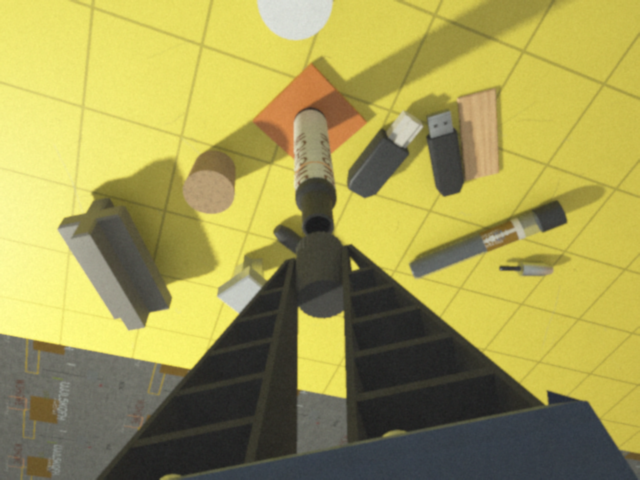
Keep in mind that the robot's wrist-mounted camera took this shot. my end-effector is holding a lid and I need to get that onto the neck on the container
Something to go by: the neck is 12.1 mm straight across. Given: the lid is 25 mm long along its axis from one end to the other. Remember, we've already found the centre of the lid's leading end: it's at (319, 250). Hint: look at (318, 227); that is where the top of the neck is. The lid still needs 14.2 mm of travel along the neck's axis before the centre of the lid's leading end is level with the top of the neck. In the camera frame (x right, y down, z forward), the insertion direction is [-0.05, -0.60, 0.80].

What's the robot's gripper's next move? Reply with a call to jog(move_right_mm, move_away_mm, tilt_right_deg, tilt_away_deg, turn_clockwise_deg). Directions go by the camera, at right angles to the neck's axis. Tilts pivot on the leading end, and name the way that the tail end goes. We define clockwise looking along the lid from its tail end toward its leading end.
jog(0.1, 0.0, 0, 0, 0)
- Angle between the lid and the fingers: 11°
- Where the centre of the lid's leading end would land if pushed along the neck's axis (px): (318, 227)
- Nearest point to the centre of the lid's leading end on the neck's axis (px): (320, 250)
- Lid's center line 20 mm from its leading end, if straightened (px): (322, 289)
